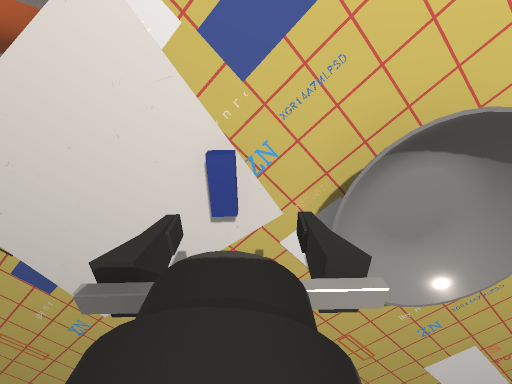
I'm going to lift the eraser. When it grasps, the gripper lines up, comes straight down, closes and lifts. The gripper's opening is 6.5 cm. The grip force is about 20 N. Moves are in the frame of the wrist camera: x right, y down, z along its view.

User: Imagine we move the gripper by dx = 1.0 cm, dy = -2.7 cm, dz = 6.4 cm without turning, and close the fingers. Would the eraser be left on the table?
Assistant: Yes

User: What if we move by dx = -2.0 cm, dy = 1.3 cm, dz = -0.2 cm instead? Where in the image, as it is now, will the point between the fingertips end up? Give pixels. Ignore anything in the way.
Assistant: (203, 247)

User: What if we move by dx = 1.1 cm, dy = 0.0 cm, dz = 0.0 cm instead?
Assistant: (259, 223)
